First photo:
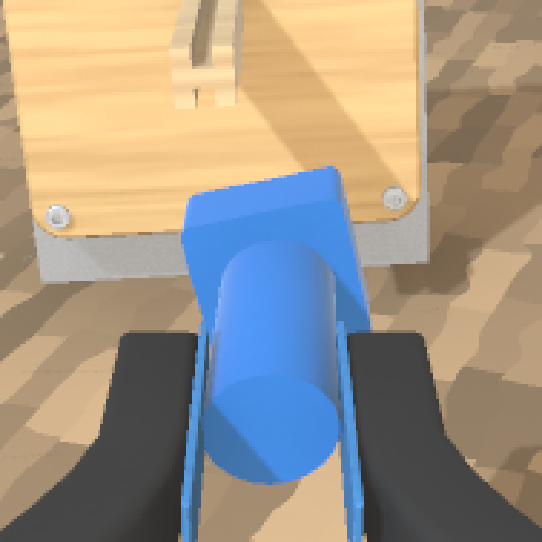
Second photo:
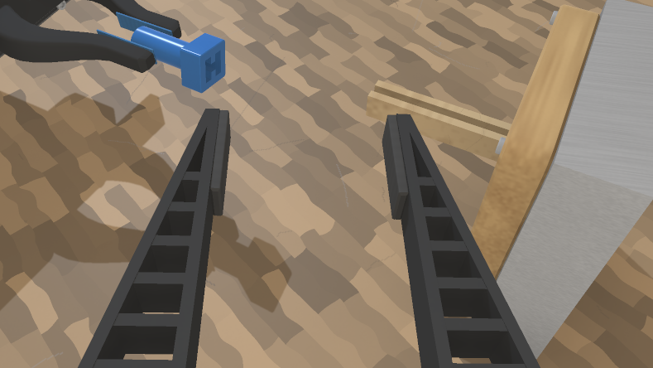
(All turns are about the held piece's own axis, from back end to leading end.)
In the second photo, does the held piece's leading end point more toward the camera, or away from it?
Toward

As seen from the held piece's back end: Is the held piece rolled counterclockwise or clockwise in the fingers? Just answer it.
Counterclockwise

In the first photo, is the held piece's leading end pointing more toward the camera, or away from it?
Away
